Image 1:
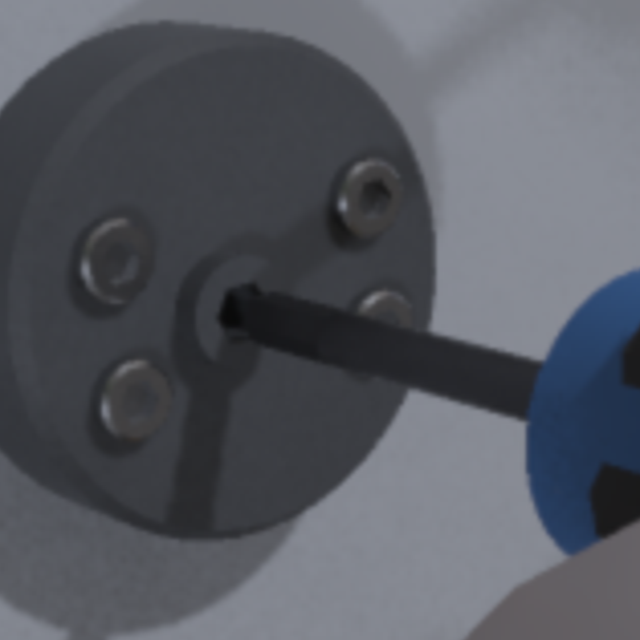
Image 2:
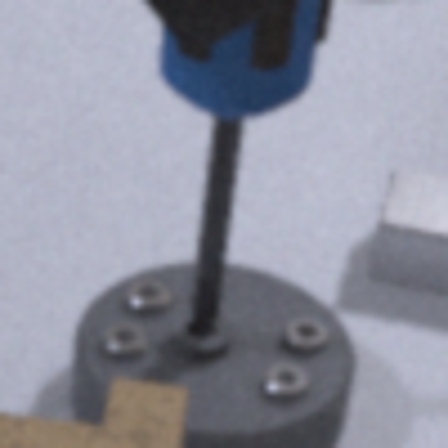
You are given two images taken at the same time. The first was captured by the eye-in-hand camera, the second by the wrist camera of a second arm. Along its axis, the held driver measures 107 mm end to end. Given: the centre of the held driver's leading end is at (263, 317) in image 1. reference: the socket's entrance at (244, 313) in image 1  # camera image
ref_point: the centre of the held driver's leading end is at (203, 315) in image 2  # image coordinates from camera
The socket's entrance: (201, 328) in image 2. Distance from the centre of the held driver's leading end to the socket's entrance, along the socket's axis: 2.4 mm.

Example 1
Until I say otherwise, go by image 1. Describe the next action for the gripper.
It's lined up and straight, so push it straight in.
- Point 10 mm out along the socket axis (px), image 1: (320, 333)
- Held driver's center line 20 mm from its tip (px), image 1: (424, 361)
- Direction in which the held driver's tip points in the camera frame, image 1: [-0.67, -0.22, 0.71]
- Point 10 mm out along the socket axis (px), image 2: (208, 274)
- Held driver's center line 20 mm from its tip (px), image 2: (217, 205)
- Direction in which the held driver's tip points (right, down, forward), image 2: [-0.01, 0.70, 0.72]
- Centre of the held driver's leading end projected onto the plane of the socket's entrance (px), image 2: (202, 328)
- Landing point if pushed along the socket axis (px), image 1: (245, 312)
